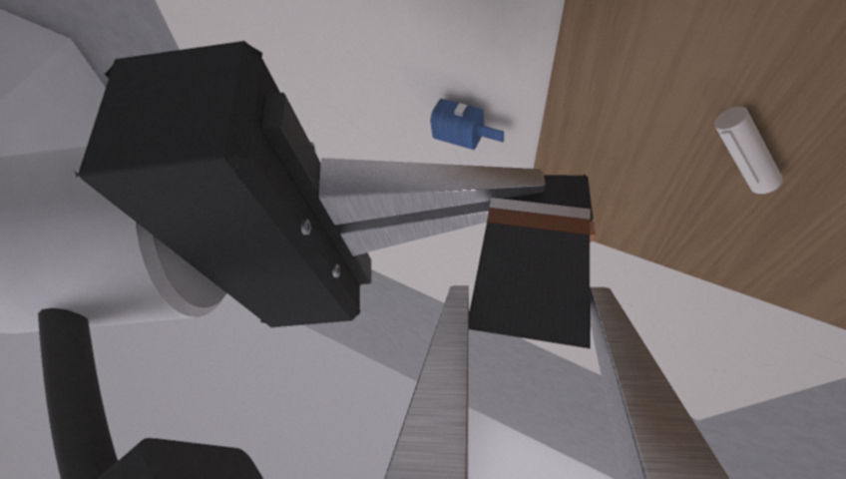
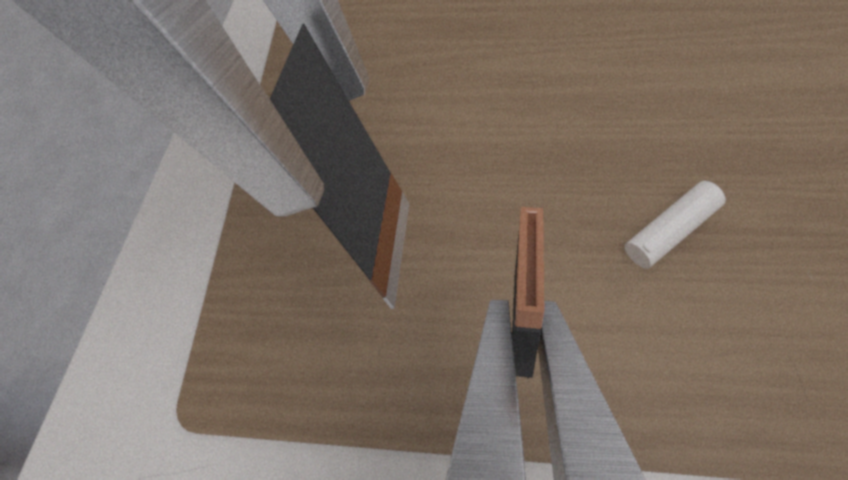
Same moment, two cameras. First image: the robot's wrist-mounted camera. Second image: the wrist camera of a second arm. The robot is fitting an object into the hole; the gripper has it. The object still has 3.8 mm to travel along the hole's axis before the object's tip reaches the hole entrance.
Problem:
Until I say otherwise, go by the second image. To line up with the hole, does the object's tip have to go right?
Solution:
yes

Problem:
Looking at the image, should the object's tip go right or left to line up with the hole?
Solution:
right

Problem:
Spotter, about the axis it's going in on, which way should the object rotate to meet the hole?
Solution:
Clockwise

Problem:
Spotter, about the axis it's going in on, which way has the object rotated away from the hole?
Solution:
Counterclockwise

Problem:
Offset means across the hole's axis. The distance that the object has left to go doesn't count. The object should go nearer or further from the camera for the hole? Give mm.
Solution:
Further, 4 mm.

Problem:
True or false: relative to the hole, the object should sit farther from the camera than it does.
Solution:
True

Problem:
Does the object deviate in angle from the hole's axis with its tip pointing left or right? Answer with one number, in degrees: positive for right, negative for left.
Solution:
+17

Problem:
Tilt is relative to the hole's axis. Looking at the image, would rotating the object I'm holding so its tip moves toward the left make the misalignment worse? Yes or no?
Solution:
No

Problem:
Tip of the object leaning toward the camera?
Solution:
No

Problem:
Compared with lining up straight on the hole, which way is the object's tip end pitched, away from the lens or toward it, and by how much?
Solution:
Away from the lens, 8°

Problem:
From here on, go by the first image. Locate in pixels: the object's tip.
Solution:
(539, 204)

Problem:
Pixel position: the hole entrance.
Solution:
(544, 237)

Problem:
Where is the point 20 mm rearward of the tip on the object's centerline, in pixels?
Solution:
(534, 256)

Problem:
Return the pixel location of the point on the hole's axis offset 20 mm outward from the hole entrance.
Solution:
(549, 295)

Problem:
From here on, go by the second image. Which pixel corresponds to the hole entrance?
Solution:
(531, 254)

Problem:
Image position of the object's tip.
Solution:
(400, 252)

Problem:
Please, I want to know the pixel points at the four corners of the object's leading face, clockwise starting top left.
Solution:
(406, 205), (409, 205), (394, 306), (391, 306)

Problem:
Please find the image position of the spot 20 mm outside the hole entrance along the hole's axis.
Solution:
(541, 177)

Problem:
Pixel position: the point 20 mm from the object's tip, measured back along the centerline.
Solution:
(357, 187)

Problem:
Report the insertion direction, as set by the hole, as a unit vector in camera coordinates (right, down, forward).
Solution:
[0.05, 0.73, 0.68]

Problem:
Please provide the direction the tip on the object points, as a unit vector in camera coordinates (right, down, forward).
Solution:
[0.35, 0.60, 0.72]

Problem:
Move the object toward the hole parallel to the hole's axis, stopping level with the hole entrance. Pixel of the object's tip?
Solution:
(402, 265)

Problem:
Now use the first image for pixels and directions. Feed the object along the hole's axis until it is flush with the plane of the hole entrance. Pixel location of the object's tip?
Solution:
(538, 192)

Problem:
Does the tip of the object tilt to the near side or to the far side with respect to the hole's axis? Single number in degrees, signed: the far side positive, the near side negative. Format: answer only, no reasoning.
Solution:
+18

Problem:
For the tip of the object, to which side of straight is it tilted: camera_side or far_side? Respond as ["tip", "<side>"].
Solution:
["tip", "far_side"]
